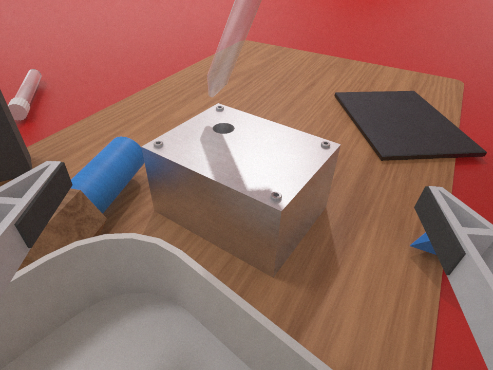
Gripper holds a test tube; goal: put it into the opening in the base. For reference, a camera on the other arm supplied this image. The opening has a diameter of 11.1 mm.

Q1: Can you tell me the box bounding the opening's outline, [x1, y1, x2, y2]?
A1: [212, 122, 234, 133]
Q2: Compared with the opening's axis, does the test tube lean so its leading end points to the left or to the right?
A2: left
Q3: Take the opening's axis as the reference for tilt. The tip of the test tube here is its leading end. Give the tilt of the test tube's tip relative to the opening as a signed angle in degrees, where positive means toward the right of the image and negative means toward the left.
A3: -22°
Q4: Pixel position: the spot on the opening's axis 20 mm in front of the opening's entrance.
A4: (222, 90)
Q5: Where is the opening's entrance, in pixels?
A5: (223, 128)
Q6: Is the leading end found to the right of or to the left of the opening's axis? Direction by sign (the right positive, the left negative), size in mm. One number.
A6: -6
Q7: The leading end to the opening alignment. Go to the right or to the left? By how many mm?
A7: 6 mm right
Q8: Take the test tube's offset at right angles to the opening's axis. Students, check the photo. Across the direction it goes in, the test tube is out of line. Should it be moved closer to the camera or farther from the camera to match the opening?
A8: Closer
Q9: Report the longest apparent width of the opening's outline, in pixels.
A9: 22
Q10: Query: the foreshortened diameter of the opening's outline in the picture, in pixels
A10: 11
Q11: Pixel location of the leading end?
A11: (210, 95)
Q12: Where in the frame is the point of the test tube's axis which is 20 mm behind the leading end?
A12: (225, 59)
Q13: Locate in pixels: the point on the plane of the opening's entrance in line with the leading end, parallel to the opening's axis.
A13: (211, 116)
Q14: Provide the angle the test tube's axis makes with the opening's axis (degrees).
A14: 22
